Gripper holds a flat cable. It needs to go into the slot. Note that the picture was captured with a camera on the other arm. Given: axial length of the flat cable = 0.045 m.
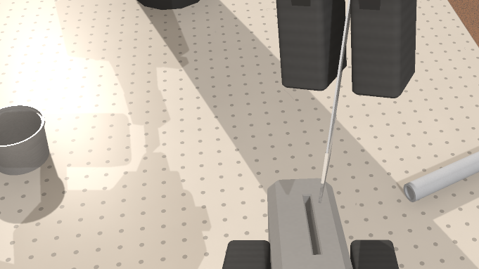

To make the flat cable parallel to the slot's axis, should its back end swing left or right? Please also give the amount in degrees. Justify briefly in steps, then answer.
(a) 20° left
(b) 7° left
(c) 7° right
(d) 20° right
Leading end at (324,179)
30 mm back along its center line: (346,30)
If it were straight, that would be at (327,31)
The difference has a component of 19.6 px right
At about 5.59 px/mm, that's 19.6 / 5.59 = 3.5 mm
Its back end leans asin(3.5 / 30) = 7° that way, so its leading end points left
So: b
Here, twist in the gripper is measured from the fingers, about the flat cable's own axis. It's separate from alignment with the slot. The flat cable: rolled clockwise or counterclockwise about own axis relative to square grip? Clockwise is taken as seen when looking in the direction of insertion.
counterclockwise
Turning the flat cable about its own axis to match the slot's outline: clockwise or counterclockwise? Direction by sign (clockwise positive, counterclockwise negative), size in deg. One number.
-12
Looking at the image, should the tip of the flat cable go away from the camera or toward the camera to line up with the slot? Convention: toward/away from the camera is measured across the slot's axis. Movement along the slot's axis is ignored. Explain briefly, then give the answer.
Leading end at (324,179), slot at (311,221)
Gap along the axis ≈ 7.6 mm
Pushed straight in, it lands at (323,212)
Its miss has a component of 10.0 px away from the camera
Scale that way ≈ 2.74 px/mm
Offset = 10.0 / 2.74 = 3.6 mm
So: toward
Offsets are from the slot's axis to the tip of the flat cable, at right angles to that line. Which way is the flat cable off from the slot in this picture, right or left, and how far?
Right, 2.4 mm
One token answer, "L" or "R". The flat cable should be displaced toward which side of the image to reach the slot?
L
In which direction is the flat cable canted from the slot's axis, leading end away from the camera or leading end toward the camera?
toward
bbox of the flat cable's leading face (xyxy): [318, 158, 329, 202]
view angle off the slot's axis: 57°
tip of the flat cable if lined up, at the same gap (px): (311,188)
